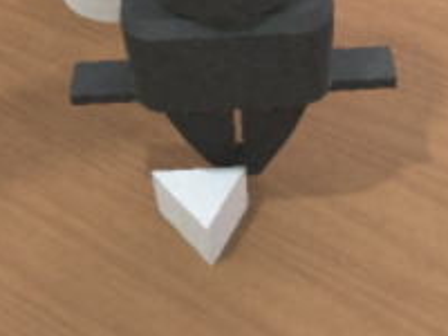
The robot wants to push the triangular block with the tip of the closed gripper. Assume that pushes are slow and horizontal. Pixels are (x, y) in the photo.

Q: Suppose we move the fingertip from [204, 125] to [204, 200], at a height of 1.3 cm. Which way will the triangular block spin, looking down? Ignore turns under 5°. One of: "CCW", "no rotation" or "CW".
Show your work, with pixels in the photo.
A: In the photo, it goes mostly down.
The center of mass is at [203, 208].
The push's line passes through the center of mass.
Pushing down, through the center of mass, slides it with almost no turn.
Answer: no rotation
